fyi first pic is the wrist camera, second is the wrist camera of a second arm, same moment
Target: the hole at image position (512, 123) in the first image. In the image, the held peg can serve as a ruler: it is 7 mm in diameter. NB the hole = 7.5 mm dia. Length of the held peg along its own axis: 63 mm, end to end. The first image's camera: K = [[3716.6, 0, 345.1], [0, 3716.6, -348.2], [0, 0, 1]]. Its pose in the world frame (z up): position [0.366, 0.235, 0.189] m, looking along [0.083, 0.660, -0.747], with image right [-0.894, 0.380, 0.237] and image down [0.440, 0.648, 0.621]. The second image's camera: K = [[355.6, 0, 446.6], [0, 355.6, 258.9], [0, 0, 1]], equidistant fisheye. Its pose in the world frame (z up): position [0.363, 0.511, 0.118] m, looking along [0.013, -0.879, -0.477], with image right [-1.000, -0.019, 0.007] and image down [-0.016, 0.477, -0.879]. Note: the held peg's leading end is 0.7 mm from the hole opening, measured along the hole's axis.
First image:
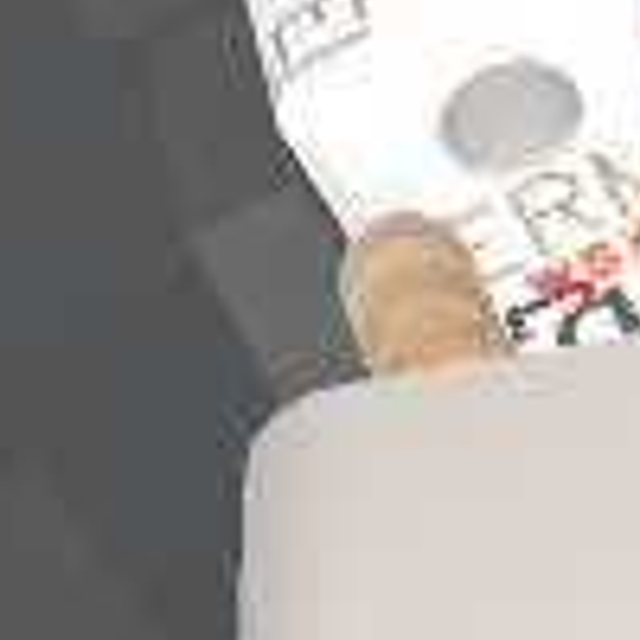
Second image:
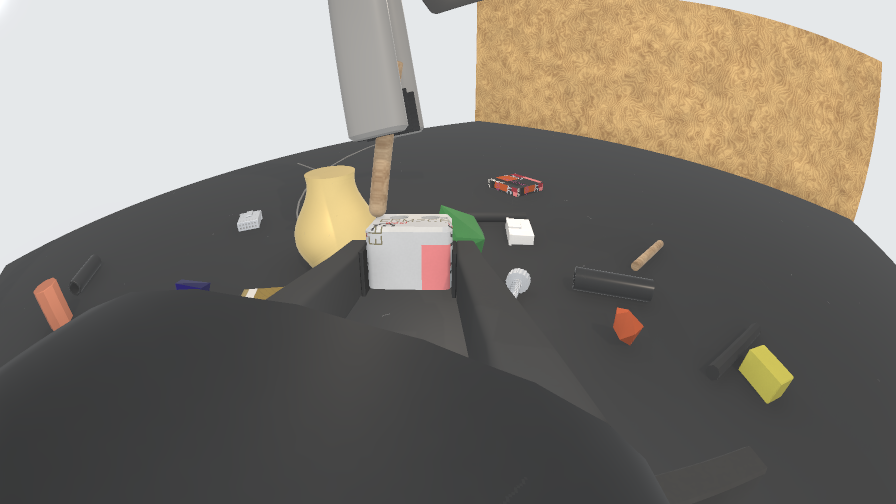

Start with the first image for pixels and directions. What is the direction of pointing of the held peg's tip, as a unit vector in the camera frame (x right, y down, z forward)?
[-0.20, -0.36, 0.91]

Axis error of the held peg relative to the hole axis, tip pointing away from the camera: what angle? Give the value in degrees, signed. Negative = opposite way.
+9

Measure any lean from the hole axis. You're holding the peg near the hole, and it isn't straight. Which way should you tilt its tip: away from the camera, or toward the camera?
toward

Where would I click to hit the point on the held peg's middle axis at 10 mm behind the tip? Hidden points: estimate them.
(437, 350)

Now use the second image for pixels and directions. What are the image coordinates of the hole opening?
(398, 216)

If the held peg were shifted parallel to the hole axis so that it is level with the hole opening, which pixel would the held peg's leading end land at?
(377, 218)

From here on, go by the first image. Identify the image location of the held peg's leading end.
(394, 246)

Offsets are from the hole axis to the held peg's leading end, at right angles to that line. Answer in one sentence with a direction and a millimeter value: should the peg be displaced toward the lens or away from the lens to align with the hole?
It should be displaced 5 mm toward the lens.

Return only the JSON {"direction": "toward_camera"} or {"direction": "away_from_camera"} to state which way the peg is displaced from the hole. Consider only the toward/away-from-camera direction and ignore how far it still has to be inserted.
{"direction": "away_from_camera"}

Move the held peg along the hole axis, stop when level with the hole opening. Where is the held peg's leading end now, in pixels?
(391, 238)

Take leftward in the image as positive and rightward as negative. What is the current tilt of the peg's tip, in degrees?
4°

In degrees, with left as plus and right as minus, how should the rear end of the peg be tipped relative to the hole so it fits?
+4°

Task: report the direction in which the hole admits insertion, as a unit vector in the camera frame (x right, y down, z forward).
[-0.17, -0.51, 0.84]

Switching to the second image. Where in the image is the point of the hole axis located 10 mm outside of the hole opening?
(398, 192)

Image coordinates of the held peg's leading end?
(376, 217)

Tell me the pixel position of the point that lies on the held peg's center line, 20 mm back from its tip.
(381, 166)

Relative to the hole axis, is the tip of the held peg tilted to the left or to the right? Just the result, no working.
left
